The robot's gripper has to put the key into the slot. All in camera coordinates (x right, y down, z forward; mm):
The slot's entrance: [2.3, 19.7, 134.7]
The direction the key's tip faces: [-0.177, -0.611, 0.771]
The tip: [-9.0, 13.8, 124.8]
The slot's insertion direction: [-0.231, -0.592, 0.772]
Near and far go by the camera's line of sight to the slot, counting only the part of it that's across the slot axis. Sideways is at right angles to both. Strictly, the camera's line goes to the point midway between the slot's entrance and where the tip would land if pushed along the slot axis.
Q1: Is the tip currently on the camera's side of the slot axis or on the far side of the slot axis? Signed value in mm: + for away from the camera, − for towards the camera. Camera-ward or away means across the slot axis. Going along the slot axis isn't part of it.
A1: -12.8
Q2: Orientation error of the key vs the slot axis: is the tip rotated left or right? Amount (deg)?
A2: 3° right
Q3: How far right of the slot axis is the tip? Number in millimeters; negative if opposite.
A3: -9.7
